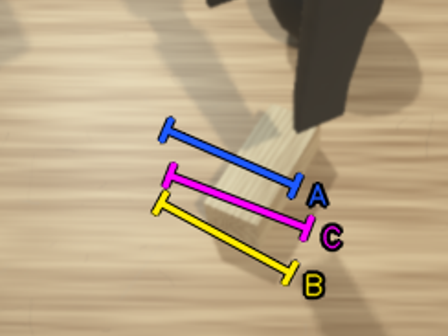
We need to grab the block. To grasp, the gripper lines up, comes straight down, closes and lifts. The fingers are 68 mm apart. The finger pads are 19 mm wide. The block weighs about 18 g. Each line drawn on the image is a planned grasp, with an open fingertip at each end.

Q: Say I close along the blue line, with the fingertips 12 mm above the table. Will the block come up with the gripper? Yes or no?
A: Yes
